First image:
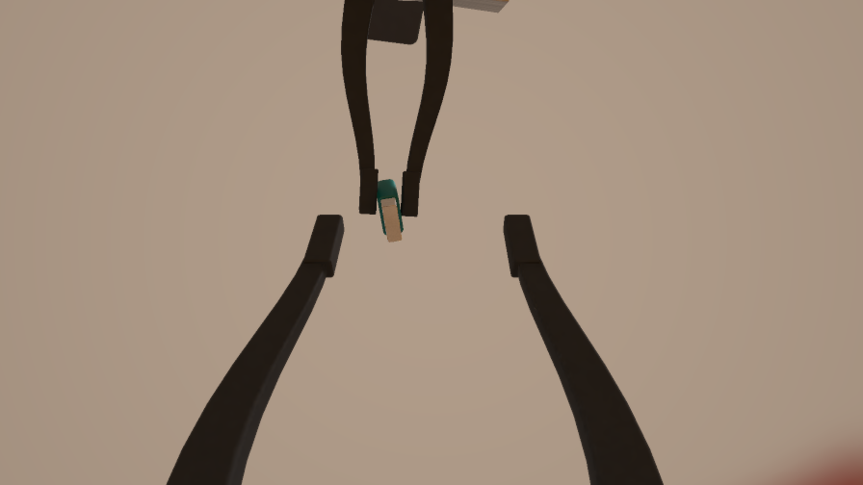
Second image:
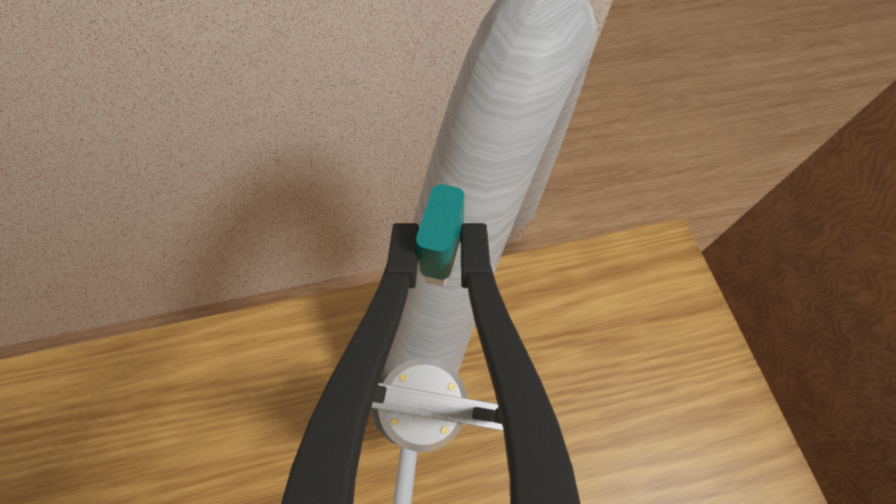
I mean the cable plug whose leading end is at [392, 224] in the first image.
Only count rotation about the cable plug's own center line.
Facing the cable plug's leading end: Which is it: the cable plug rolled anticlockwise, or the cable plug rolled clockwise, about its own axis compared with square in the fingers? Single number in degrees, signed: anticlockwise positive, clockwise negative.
14.1
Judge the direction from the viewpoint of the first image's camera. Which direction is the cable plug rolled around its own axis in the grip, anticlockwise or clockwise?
anticlockwise
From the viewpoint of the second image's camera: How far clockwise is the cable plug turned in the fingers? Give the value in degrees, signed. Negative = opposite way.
14.1
